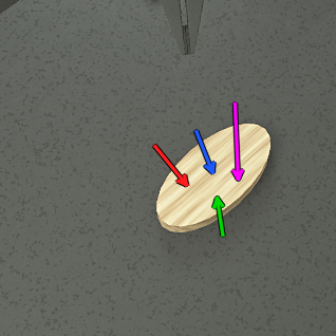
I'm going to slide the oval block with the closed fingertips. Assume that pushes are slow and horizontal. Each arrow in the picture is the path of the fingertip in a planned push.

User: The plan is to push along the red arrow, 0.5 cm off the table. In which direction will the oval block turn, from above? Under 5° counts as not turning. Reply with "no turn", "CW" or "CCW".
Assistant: CCW
